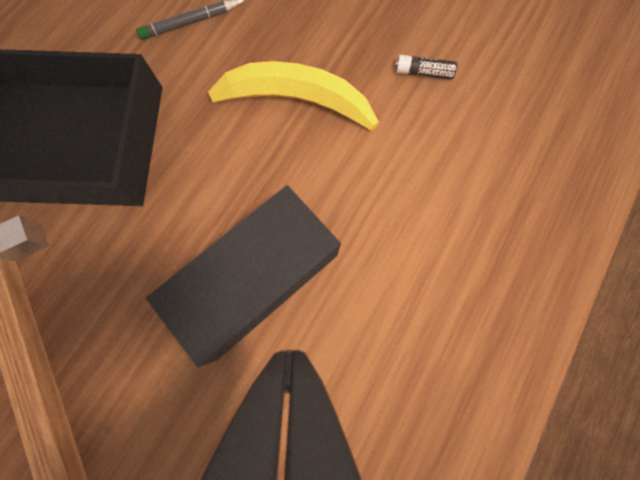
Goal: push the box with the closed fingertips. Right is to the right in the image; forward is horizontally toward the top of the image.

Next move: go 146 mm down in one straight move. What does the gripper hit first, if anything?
The table
